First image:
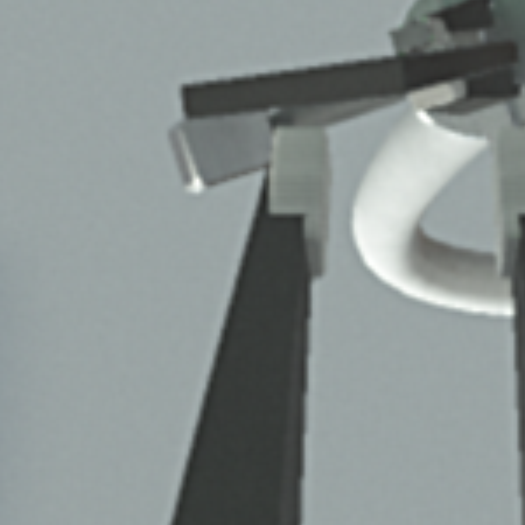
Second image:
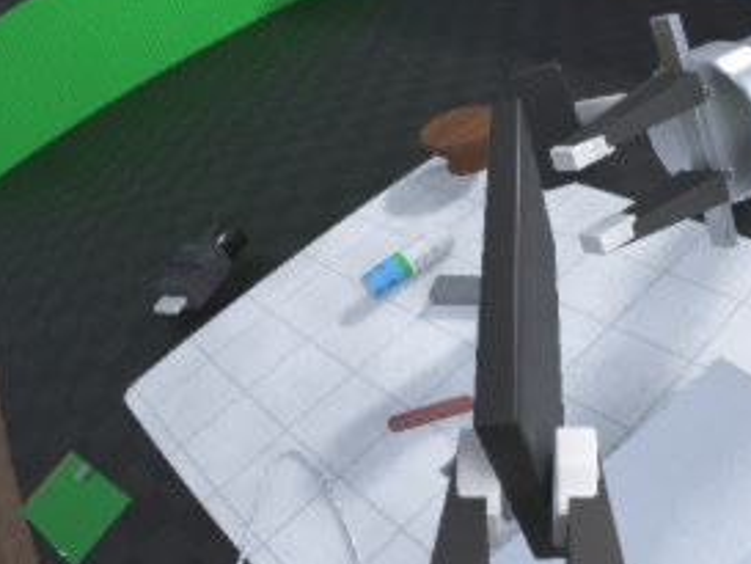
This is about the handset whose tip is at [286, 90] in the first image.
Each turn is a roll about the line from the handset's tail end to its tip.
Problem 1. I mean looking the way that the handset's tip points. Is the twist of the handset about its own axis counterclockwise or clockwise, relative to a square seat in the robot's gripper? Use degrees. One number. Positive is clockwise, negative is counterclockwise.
-12
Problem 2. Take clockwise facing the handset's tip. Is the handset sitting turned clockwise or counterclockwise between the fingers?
Clockwise
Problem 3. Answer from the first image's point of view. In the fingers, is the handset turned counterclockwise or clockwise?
Clockwise
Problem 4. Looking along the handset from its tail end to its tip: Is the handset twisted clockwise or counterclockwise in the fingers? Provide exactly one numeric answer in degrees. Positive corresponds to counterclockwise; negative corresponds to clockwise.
+12
